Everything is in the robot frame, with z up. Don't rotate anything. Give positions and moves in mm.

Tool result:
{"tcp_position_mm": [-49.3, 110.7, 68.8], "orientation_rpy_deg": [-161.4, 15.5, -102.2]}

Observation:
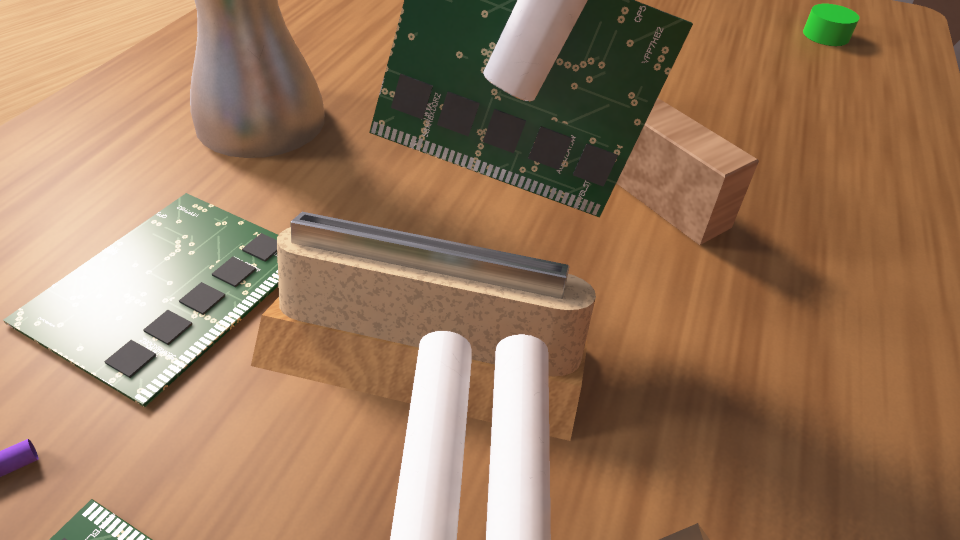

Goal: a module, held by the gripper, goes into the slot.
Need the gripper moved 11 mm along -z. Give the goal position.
[-49.3, 110.7, 57.8]
